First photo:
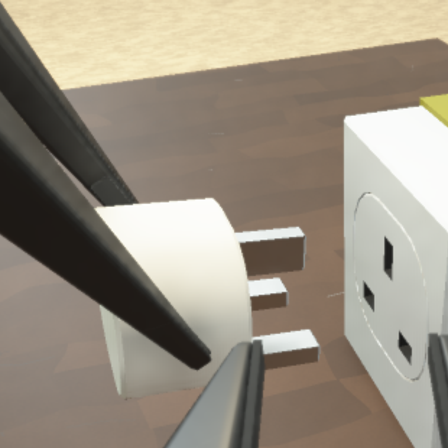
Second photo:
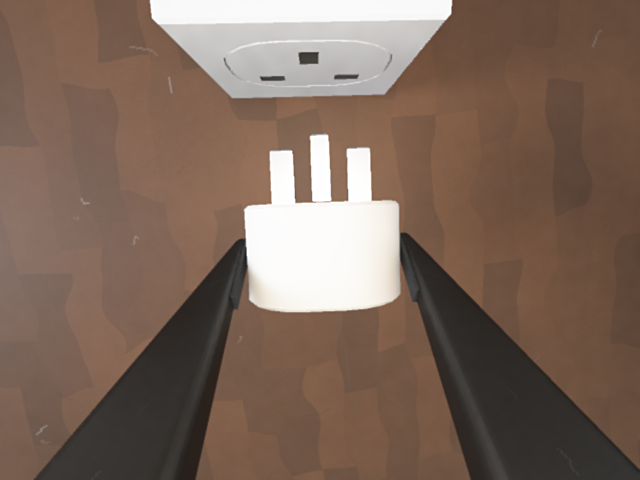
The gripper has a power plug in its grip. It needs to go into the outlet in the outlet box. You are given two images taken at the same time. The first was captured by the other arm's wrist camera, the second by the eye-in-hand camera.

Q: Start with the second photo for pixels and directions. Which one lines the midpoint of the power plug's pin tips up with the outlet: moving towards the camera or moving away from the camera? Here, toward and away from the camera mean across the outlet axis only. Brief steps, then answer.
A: The second photo: leading end at (319, 143), outlet at (309, 67)
The first photo: leading end at (301, 279), outlet at (387, 287)
Let g be the gap along the axis, d the offset away from the second photo's camera, and s the offset to the right in the second photo
s ≈ 2.0 mm
In the second photo it looks 17.7 mm out along the axis: 0.96 g + 0.28 d = 17.7
In the first photo it looks -5.2 mm across the axis (down is positive): 0.82 d + 0.58 s = -5.2
Solving: g = 20.7 mm, d = -7.8 mm
So: away
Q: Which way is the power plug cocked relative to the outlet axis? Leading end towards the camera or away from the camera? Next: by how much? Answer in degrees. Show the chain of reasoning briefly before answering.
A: If it were straight, the power plug would be seen about 84° from end-on
It's seen about 79° from end-on
Its rear end leans 84 - 79 = 5° towards the camera, so its leading end points away from the camera
So: 5° away
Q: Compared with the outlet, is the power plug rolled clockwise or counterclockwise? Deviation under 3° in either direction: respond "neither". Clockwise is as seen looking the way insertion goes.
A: neither
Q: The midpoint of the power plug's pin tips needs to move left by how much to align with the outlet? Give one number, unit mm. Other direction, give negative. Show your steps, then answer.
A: Leading end at (319, 143), outlet at (309, 67)
Gap along the axis ≈ 20.8 mm
Pushed straight in, it lands at (316, 57)
Its miss has a component of 7.6 px right
Scale that way ≈ 3.81 px/mm
Offset = 7.6 / 3.81 = 2.0 mm
So: +2.0
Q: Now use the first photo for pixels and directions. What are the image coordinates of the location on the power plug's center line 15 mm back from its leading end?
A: (232, 288)
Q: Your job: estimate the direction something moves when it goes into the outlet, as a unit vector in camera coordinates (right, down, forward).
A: [0.93, -0.21, 0.29]
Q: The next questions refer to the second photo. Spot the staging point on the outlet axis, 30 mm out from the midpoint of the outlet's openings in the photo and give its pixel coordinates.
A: (313, 179)
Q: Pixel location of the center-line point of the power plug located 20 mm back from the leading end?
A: (322, 219)
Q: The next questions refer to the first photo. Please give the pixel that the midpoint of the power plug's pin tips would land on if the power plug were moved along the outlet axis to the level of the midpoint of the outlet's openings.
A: (391, 262)
